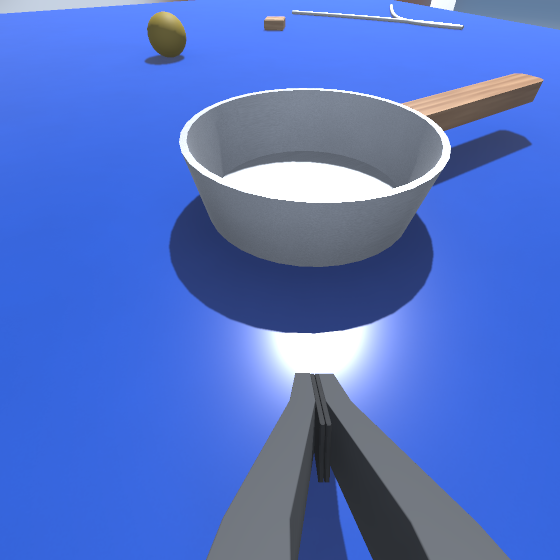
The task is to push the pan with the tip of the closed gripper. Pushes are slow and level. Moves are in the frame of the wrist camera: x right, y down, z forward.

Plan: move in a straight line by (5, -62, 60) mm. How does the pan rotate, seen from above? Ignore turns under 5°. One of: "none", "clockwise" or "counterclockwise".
none

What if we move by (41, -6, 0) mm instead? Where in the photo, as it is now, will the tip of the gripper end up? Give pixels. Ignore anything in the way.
(443, 377)
